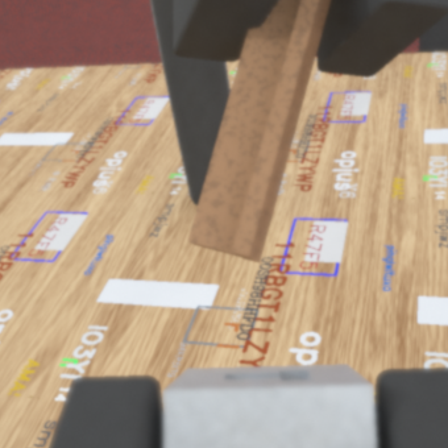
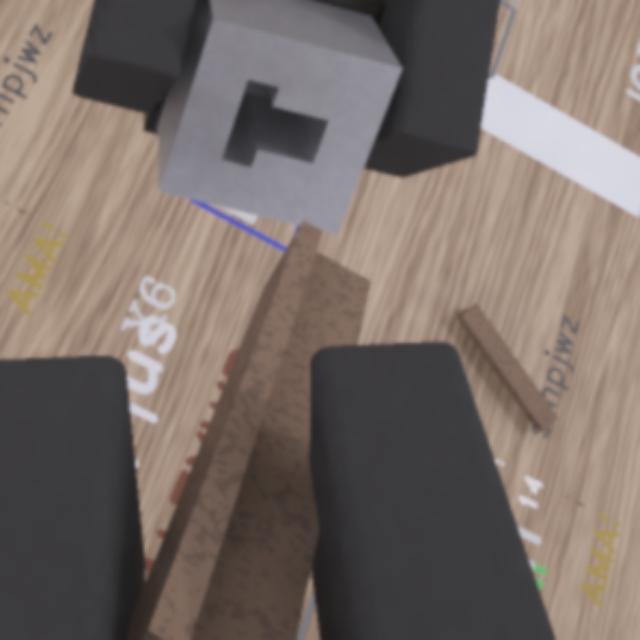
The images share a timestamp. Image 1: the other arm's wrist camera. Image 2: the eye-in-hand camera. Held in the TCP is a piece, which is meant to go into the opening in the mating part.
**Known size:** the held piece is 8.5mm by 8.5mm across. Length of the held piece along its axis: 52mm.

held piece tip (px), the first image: (222, 251)
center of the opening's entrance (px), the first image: (267, 375)
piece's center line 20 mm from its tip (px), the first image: (263, 104)
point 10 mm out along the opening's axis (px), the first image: (264, 286)
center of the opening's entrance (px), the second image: (278, 131)
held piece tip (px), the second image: (321, 275)
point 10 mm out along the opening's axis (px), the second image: (289, 174)
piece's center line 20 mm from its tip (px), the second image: (287, 389)
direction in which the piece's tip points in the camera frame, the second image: [0.26, -0.29, 0.92]
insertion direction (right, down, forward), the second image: [-0.02, -0.38, 0.93]
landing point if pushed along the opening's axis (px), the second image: (301, 202)
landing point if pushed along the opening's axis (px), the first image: (225, 369)

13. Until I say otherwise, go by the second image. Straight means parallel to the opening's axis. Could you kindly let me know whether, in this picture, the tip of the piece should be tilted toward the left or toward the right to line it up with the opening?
The tip should be tilted toward the left.

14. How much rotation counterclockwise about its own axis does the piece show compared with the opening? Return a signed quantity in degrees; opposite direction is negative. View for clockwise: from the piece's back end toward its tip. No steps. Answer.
-8

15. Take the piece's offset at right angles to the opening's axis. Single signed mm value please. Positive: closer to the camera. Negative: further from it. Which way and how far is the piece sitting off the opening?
-9.0

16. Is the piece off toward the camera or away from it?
away

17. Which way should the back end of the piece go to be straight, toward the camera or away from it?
Away from the camera, by 9°.

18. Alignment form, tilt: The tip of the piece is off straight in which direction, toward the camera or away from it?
The tip is off straight by 9° away from the camera.
